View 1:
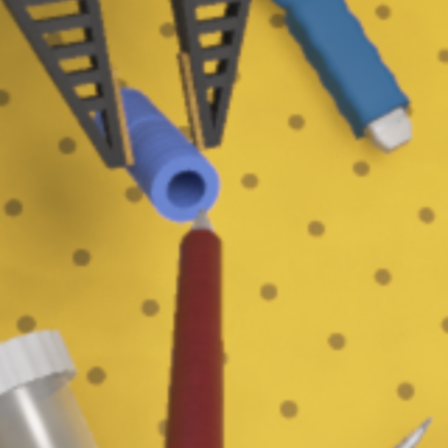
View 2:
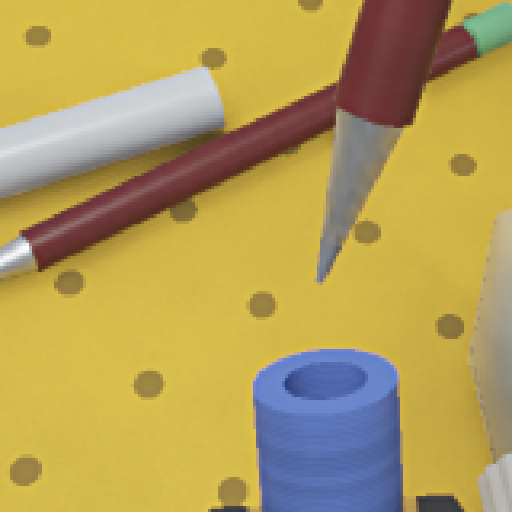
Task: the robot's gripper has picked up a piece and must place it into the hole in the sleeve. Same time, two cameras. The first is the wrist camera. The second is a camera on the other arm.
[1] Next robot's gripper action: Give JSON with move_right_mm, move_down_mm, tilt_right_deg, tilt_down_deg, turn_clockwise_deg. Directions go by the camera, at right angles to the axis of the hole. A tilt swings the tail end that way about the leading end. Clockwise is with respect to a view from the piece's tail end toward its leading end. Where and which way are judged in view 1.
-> {"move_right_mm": 0.0, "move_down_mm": 0.0, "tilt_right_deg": 19, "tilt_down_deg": 1, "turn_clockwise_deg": 0}
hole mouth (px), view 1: [186, 189]
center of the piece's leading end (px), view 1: [202, 208]
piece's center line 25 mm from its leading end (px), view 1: [200, 262]
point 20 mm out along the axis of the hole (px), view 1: [218, 226]
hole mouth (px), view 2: [325, 380]
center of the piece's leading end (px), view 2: [319, 281]
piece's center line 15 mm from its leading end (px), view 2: [362, 145]
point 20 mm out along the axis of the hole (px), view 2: [313, 193]
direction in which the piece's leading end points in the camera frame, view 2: [-0.31, 0.91, 0.28]
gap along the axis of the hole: 1.07 cm
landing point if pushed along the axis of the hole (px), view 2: [325, 380]
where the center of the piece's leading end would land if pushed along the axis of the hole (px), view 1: [185, 189]
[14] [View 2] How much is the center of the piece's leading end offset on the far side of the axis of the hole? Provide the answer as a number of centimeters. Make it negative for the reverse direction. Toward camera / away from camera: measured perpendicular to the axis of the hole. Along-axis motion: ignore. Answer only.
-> 0.00
